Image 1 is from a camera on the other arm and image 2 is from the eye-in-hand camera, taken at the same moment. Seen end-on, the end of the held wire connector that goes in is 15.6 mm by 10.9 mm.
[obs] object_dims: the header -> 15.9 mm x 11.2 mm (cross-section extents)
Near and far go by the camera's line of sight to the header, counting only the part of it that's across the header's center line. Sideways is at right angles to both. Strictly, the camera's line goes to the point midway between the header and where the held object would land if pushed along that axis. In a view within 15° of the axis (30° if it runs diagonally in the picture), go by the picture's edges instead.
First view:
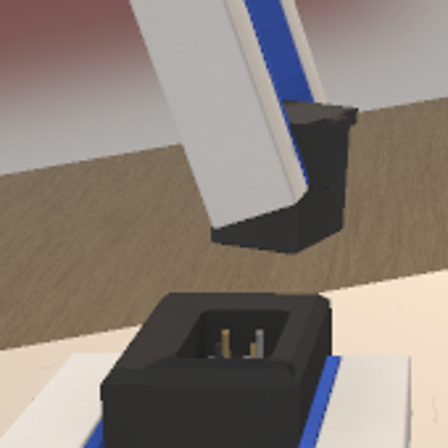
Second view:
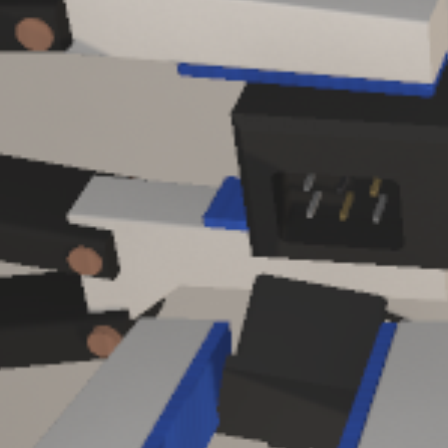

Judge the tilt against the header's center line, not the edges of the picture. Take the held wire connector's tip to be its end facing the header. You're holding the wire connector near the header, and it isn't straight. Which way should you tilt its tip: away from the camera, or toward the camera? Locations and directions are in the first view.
away
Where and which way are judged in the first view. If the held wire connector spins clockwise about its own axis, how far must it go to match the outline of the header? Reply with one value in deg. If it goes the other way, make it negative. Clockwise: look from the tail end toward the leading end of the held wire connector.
-14
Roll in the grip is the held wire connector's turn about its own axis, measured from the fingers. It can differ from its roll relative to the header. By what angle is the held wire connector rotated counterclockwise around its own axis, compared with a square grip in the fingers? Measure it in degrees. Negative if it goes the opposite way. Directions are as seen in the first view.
-14
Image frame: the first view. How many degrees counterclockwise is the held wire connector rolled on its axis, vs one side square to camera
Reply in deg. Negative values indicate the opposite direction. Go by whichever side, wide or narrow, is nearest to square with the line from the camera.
-23
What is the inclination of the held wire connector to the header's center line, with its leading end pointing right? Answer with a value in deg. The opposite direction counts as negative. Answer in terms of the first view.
-5
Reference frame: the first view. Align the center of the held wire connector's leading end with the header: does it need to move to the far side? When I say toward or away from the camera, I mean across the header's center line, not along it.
Yes
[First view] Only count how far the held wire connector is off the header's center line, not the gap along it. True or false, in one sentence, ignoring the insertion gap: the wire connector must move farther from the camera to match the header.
True, it must move farther from the camera.
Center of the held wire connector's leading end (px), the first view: (279, 236)
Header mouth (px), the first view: (235, 333)
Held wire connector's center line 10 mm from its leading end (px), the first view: (284, 153)
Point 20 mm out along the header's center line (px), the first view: (228, 174)
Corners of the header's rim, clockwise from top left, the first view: (203, 309), (292, 310), (270, 358), (173, 358)
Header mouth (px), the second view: (338, 211)
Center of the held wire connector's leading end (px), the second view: (316, 314)
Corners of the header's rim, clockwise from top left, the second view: (270, 171), (399, 179), (404, 251), (279, 242)
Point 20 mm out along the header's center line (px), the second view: (296, 321)
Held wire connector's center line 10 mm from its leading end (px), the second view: (302, 378)
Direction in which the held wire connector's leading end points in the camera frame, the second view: [0.02, -0.61, 0.80]
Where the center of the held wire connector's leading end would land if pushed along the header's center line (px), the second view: (341, 247)
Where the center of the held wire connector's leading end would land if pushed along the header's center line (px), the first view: (282, 333)
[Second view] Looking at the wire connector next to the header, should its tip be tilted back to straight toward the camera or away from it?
Its tip should be tilted back away from the camera.
